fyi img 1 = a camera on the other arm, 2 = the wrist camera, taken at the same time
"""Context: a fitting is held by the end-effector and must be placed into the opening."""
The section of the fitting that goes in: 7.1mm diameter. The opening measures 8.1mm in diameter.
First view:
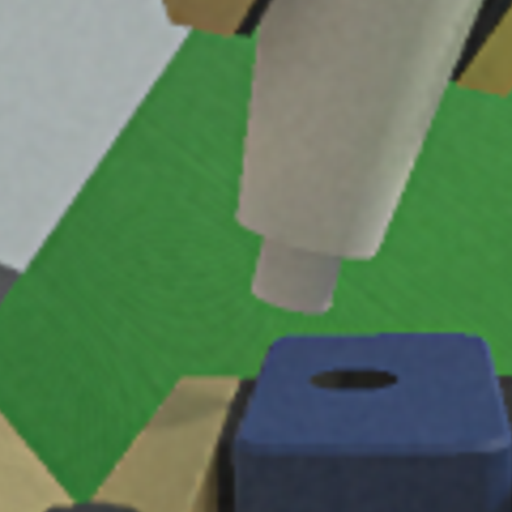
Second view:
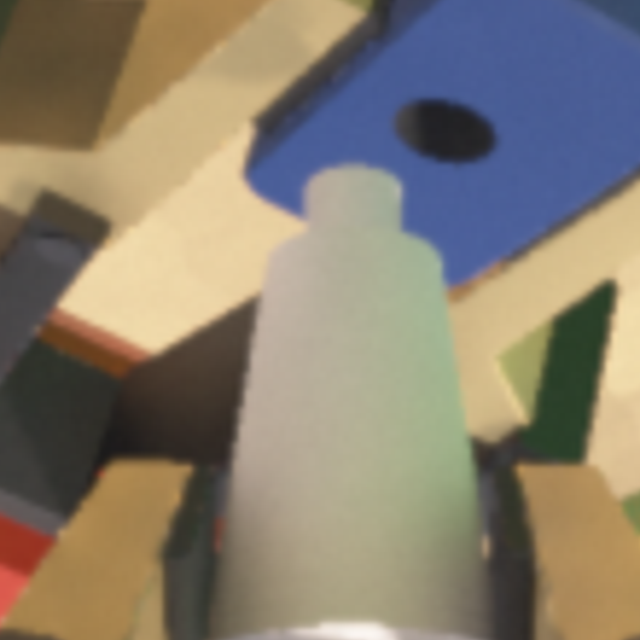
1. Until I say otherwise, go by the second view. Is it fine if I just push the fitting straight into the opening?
Not yet. Swing the fitting's back end 14° left and 7° closer to the camera, pivoting on its tip. Move the fitting 5.6 mm right and 1.0 mm farther from the camera. Then guide it straight in.
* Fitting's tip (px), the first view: [289, 300]
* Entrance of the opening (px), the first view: [353, 379]
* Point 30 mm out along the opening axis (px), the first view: [349, 44]
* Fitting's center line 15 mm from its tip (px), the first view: [332, 137]
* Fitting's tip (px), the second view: [353, 186]
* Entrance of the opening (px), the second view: [444, 132]
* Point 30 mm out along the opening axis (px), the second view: [358, 478]
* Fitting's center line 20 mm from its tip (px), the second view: [353, 445]
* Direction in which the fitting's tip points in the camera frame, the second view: [0.00, -0.92, 0.39]
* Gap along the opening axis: 7.6 mm
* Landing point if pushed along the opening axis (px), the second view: [375, 106]
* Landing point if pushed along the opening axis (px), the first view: [291, 383]

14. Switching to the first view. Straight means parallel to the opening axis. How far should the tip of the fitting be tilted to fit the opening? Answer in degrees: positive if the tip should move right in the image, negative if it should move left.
+15°

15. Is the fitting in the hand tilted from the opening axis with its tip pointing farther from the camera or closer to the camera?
Farther

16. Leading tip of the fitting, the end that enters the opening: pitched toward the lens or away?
Away
